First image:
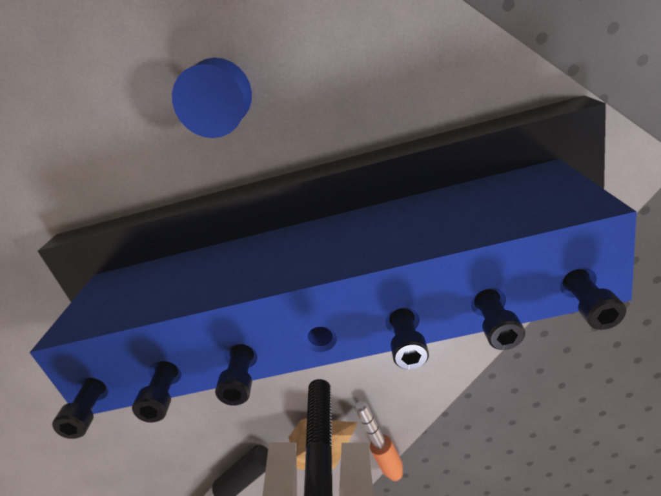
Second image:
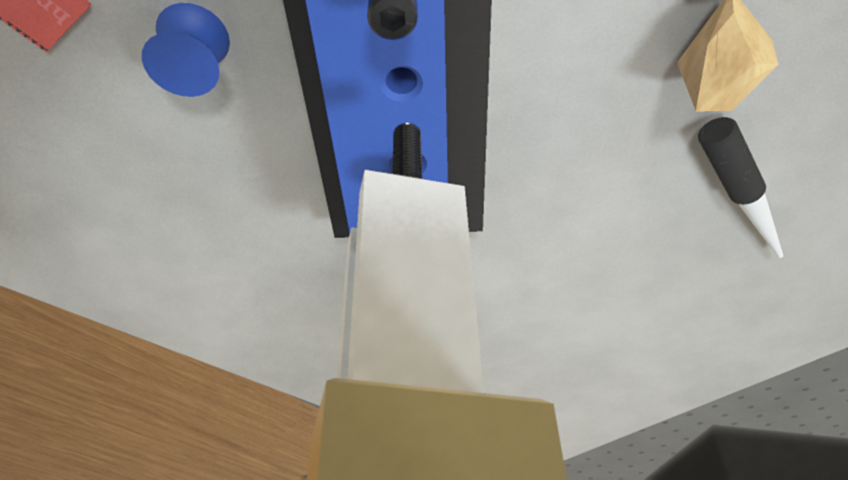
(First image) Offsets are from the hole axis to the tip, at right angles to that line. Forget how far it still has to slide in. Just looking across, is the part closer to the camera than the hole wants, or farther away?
farther away
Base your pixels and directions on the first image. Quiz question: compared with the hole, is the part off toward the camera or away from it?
Away from it
